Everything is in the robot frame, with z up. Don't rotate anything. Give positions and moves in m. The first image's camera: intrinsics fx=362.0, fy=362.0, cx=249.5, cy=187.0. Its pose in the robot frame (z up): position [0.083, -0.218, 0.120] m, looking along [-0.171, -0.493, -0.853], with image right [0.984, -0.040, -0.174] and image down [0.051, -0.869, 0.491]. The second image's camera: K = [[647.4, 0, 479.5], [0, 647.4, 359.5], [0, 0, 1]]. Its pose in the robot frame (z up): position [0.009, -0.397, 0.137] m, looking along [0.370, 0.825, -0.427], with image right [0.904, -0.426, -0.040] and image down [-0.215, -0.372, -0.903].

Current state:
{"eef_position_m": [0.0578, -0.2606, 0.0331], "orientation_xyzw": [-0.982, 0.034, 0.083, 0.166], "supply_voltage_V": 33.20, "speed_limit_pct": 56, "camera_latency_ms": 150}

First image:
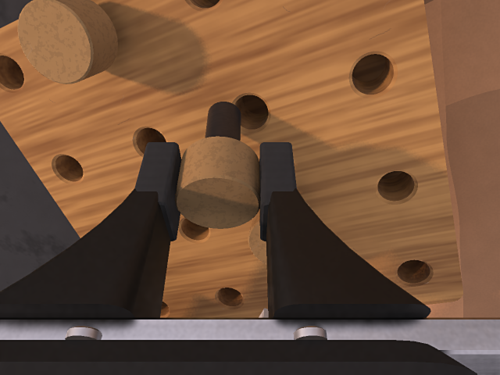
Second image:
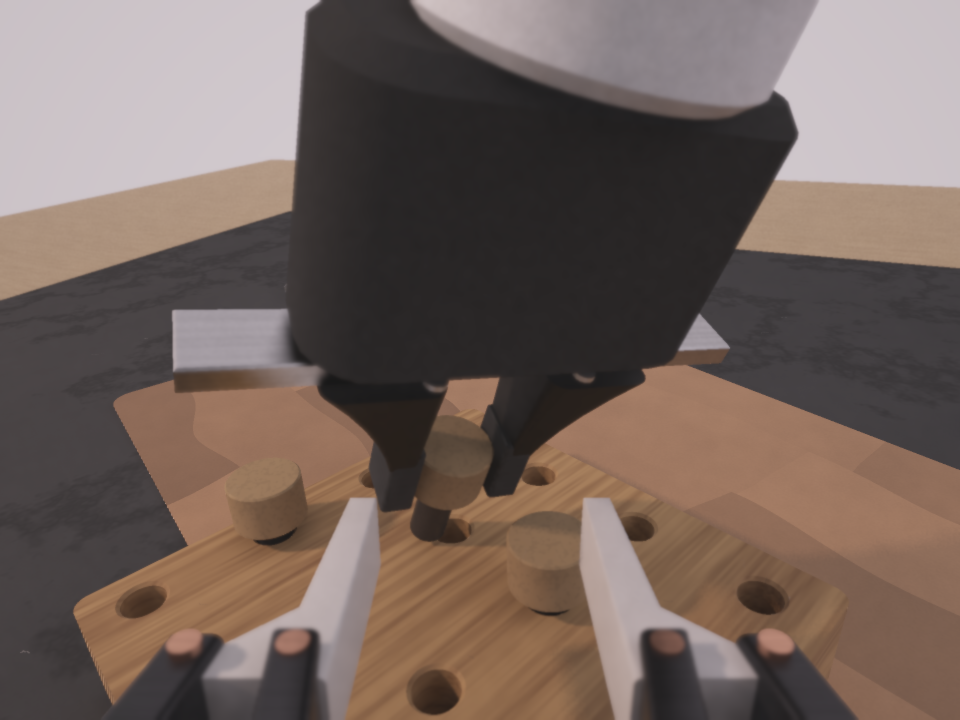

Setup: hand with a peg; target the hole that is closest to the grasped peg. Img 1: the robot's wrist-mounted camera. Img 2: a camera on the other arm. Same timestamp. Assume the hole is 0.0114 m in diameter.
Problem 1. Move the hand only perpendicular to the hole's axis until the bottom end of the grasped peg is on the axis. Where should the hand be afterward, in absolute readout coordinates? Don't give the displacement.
[0.0653, -0.2610, 0.0331]
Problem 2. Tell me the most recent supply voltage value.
33.20 V
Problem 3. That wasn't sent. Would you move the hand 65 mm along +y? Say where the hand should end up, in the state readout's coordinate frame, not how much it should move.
[0.0578, -0.1956, 0.0331]
